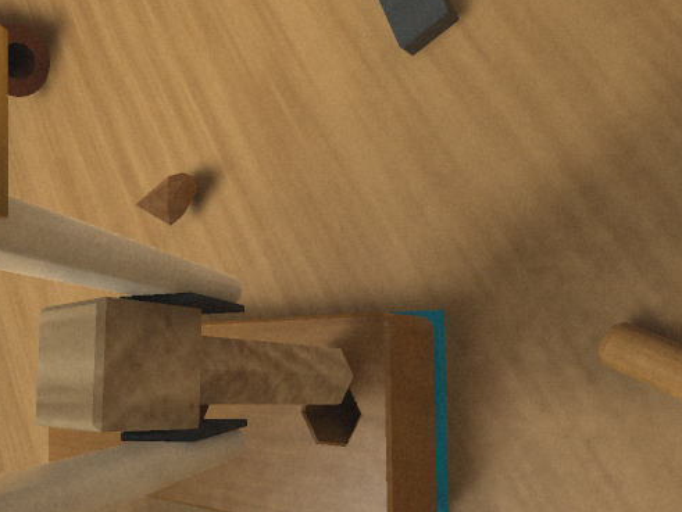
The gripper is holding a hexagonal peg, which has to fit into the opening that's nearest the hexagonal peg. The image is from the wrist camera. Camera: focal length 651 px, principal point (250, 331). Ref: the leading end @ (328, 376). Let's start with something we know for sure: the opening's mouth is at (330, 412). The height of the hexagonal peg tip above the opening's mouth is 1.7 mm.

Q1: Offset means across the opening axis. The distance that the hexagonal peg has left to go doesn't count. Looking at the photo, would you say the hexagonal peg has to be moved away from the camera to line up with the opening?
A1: Yes

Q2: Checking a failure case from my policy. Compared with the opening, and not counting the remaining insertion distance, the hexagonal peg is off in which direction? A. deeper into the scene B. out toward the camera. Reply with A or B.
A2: B

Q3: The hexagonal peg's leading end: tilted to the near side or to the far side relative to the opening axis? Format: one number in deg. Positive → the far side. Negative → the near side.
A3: -4

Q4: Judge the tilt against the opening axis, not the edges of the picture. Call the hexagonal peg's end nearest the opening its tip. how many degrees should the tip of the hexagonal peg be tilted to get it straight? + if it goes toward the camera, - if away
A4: -4°

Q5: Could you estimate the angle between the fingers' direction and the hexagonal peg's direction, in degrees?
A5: 28

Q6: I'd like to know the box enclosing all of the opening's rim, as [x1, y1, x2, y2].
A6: [304, 382, 358, 443]

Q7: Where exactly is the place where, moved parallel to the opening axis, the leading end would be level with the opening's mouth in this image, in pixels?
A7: (332, 376)

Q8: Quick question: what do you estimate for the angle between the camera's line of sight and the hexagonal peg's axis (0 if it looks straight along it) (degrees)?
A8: 39

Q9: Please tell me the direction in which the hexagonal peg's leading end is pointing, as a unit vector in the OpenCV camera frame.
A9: [0.72, 0.08, 0.69]

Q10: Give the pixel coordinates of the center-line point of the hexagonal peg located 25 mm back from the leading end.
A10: (248, 372)
